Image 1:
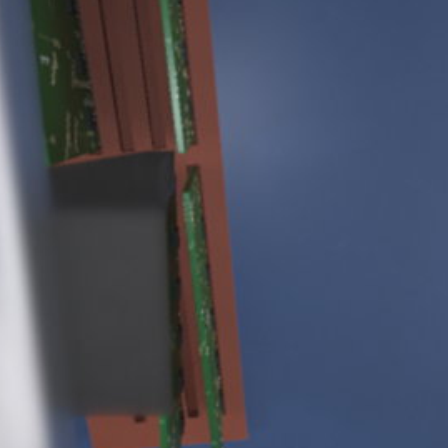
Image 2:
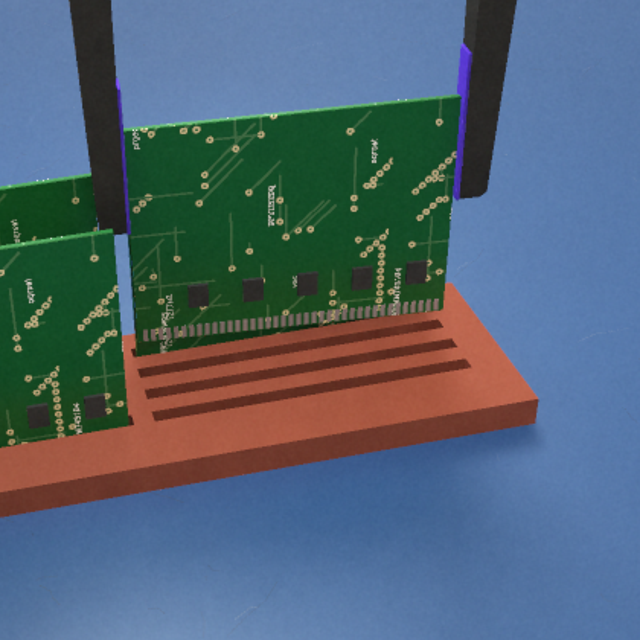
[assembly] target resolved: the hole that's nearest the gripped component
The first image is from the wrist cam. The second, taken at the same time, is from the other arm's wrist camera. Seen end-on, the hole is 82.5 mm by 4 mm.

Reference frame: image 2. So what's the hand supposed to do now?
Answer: Roll the gripped component 5° anticlockwise, as seen from its tail end. Then guide it straight in.

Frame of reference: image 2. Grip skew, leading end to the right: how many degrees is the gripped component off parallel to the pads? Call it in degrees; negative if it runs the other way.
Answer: 0
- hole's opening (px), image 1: x=178, y=302
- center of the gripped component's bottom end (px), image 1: x=177, y=308
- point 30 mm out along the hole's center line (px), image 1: x=173, y=335
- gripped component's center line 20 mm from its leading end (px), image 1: x=173, y=330
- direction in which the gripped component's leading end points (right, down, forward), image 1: [-0.02, -0.38, 0.92]
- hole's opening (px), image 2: x=291, y=348
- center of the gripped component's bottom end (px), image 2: x=290, y=325
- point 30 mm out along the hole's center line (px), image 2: x=292, y=251
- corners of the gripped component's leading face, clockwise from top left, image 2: x=144, y=339, x=434, y=307, x=436, y=311, x=145, y=342
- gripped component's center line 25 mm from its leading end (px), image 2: x=291, y=243
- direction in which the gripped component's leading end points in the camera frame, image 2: [0.07, 0.83, 0.55]
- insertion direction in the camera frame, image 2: [0.07, 0.83, 0.55]
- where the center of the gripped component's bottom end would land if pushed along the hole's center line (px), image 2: x=290, y=348
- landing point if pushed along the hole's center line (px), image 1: x=178, y=301

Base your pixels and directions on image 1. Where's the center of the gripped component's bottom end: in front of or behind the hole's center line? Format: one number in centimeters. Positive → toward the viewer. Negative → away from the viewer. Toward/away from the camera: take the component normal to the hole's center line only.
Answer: 0.0
